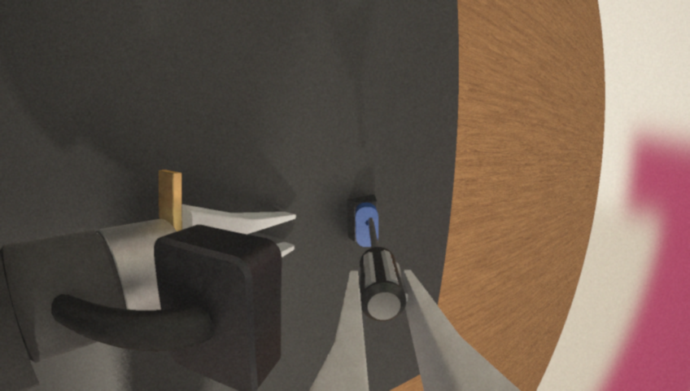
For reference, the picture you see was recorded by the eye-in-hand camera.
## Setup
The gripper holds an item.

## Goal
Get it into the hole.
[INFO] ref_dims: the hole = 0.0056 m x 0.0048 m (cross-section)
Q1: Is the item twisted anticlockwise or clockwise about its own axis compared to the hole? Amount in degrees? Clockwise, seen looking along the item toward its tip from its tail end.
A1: Can't tell exactly from this view: somewhere between 25° clockwise and 23° anticlockwise. I'd look again from closer, or from another side.

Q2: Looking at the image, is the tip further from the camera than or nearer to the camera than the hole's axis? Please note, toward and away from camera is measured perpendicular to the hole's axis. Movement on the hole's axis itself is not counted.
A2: nearer

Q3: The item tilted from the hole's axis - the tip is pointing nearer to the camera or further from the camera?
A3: further

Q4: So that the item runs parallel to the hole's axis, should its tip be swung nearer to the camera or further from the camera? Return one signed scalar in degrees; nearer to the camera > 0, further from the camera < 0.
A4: 3

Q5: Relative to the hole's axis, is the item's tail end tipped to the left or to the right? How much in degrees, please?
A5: 1° left

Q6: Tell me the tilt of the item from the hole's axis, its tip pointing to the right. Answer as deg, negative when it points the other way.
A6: 1

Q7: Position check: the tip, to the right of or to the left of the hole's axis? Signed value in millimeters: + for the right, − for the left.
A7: 3

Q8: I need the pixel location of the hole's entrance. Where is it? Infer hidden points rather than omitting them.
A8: (368,222)

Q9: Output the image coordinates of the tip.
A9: (370,219)

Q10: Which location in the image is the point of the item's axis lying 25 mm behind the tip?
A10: (372,229)

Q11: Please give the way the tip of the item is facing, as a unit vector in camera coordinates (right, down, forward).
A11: [0.03, -0.20, 0.98]

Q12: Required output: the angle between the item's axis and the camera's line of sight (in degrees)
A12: 16

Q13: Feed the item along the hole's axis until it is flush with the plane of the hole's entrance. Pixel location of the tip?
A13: (368,210)

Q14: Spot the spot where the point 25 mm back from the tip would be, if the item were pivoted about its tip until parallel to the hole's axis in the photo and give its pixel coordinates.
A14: (373,230)
